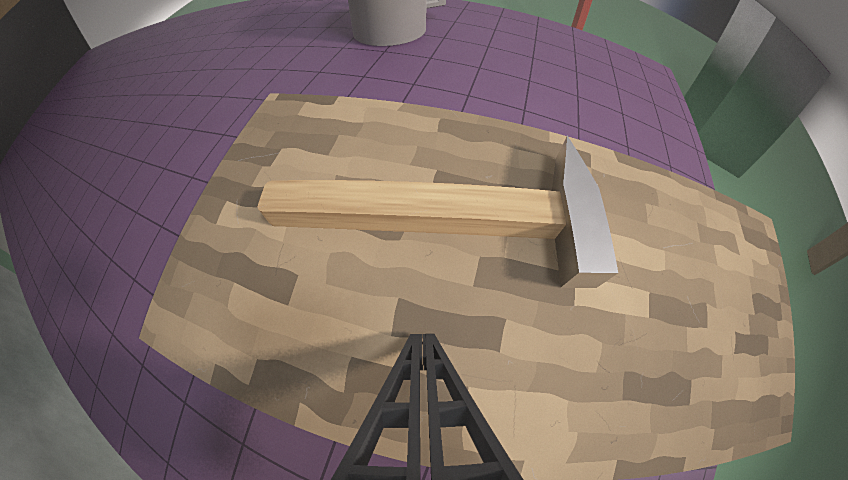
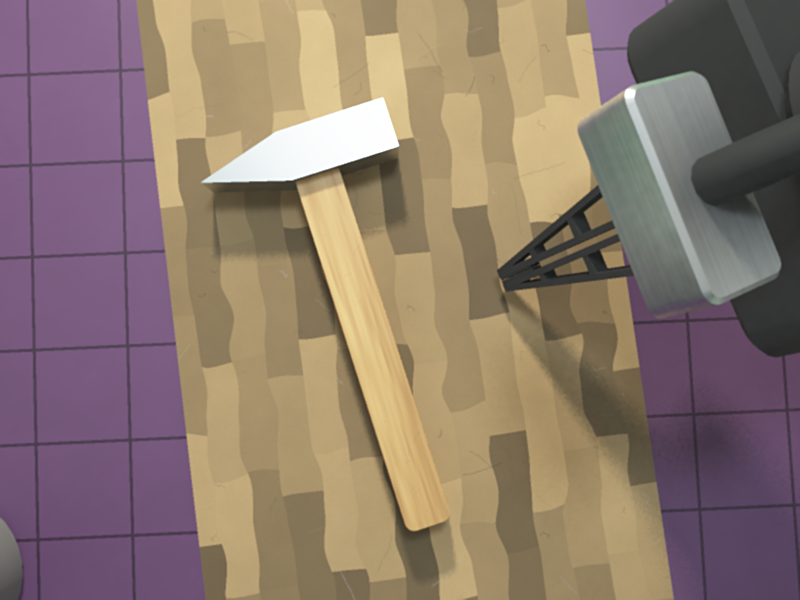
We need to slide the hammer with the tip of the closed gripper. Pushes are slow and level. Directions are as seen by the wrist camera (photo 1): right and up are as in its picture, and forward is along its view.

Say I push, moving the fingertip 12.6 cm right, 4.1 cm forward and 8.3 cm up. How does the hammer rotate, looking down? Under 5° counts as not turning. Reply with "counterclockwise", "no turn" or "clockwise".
counterclockwise

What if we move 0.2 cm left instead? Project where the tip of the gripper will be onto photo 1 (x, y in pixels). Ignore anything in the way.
(418, 340)

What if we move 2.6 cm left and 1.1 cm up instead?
(366, 316)
